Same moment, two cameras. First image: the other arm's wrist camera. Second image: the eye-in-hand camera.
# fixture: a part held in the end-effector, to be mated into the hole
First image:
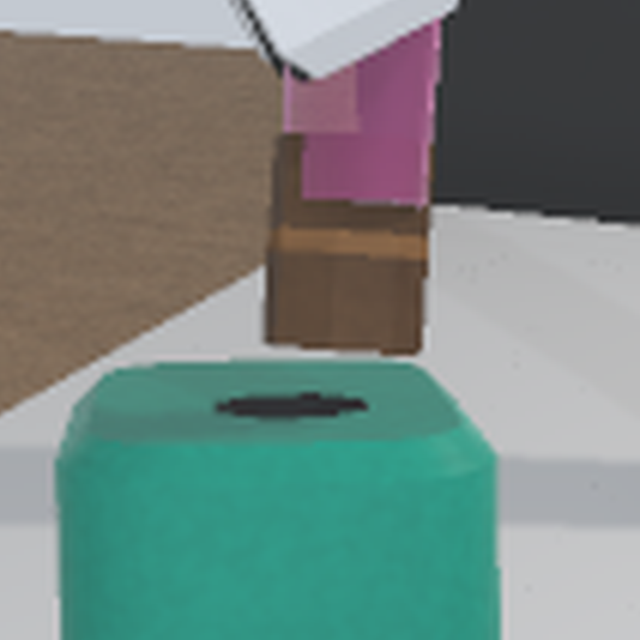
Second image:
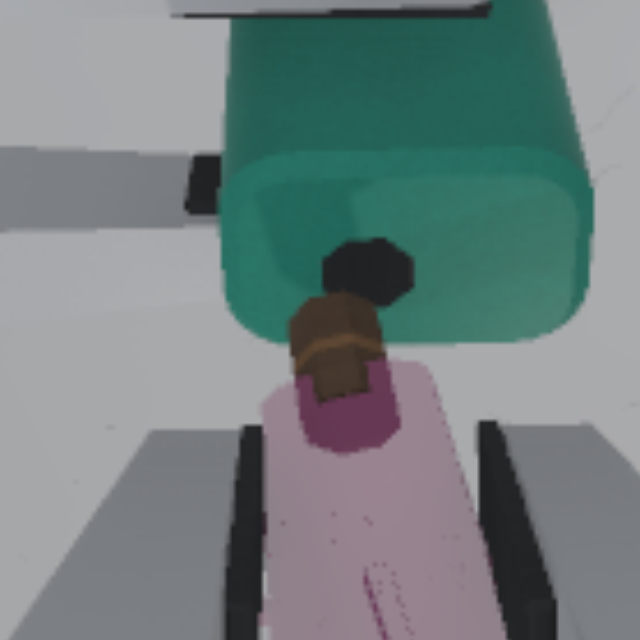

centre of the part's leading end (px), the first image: [340, 350]
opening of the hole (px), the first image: [290, 405]
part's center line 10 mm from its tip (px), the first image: [354, 135]
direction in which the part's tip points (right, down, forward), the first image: [-0.07, 1.00, -0.04]
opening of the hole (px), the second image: [367, 274]
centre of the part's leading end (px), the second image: [333, 322]
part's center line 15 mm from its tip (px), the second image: [361, 481]
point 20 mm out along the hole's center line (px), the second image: [378, 469]
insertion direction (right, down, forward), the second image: [0.03, -0.54, 0.84]
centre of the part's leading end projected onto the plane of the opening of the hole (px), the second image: [332, 296]
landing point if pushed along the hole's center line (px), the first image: [342, 414]
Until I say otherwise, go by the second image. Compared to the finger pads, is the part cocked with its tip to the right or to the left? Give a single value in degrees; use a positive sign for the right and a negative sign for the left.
-6
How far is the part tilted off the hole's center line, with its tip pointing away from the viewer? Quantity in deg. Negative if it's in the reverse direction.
-6
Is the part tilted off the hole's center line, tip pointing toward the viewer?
yes
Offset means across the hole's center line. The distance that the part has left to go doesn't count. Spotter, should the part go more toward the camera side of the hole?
Yes
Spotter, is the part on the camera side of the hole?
No
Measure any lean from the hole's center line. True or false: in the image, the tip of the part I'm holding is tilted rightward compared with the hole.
False
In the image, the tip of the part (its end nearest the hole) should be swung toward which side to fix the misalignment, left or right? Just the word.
right
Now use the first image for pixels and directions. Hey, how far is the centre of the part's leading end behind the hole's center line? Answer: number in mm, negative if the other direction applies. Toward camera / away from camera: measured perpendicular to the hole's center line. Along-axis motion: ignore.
-2.6
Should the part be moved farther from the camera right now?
Yes
